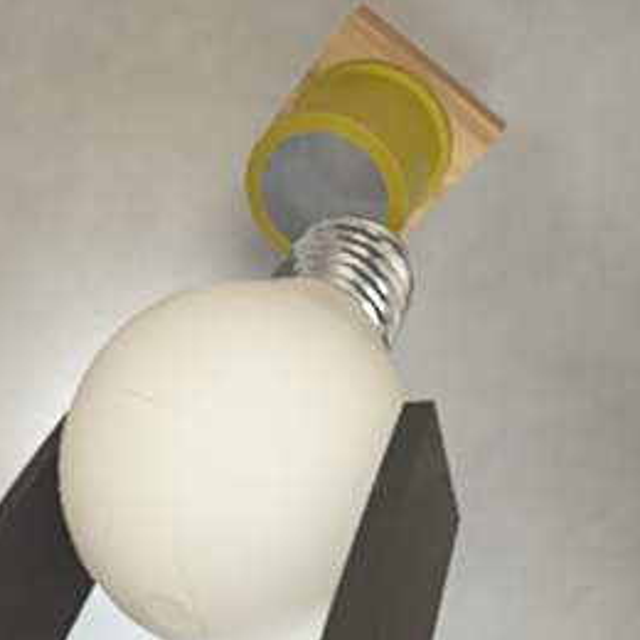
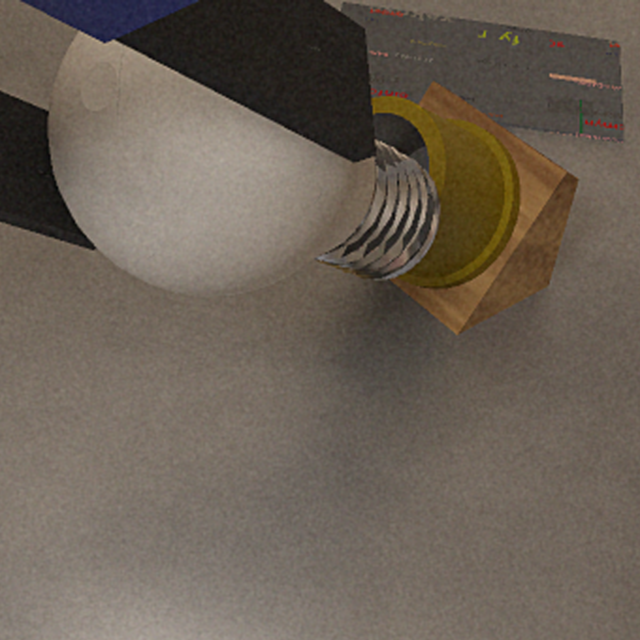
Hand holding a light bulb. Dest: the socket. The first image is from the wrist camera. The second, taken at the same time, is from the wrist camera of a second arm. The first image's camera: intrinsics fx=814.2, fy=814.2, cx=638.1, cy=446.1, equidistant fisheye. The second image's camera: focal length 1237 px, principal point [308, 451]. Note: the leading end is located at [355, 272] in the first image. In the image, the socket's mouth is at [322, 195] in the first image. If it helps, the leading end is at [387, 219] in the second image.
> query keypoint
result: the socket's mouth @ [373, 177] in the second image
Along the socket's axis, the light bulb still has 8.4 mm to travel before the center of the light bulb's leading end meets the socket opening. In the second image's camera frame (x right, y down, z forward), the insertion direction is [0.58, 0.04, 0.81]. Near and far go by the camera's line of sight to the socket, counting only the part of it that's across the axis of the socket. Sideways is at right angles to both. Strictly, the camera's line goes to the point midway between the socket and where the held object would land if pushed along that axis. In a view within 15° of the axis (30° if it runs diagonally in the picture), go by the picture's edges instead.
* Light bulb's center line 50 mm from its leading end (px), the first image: [259, 436]
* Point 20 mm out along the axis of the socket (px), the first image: [283, 244]
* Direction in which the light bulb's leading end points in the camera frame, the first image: [0.01, -0.64, 0.77]
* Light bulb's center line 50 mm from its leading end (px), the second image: [236, 150]
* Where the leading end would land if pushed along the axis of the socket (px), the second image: [409, 227]
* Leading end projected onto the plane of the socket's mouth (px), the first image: [368, 251]
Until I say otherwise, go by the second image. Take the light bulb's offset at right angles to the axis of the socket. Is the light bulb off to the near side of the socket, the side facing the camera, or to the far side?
near
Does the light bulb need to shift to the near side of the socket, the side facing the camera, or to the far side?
far
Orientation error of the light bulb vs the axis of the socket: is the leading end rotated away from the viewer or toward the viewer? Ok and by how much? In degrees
0°
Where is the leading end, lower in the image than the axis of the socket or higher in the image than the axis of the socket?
Lower
